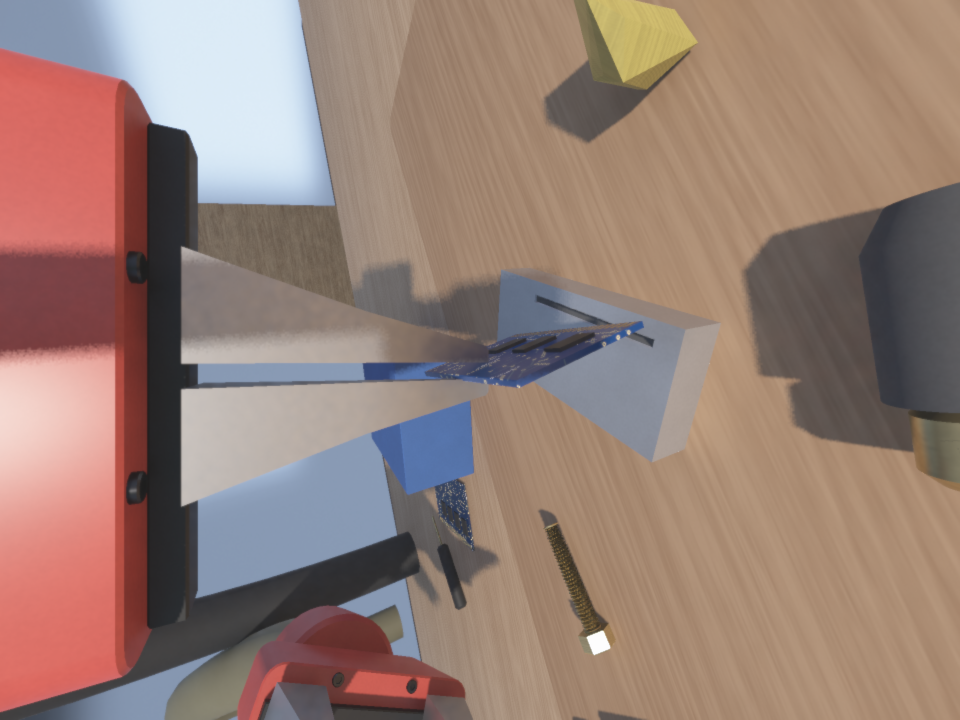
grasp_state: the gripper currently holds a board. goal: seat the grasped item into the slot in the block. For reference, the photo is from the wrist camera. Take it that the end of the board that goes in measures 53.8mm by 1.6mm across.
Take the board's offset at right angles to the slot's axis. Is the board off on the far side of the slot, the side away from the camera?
No
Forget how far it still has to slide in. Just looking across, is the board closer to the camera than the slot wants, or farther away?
closer
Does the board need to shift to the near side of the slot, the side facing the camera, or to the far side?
far
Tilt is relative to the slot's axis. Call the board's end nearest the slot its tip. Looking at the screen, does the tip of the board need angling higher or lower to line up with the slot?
Lower
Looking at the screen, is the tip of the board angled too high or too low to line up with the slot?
Too high
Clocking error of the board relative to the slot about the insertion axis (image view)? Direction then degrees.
CCW 21 deg
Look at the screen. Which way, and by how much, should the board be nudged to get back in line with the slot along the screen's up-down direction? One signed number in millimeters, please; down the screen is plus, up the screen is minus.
-4 mm
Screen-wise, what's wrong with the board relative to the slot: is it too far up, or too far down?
It's too far down on the screen.
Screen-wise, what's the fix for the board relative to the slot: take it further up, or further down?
Take it further up on the screen.
